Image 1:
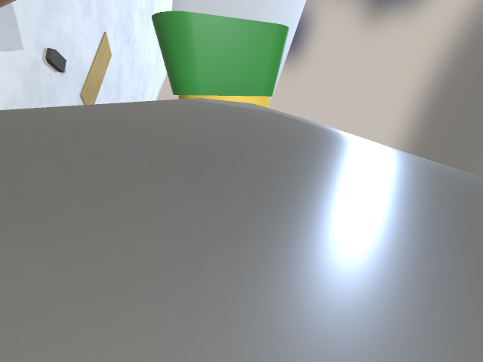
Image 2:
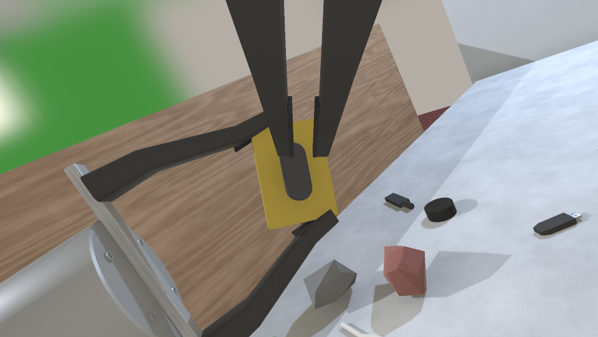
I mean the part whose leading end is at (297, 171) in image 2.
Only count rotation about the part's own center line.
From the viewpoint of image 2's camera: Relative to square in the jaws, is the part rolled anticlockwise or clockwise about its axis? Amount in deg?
Clockwise, 23.7 degrees
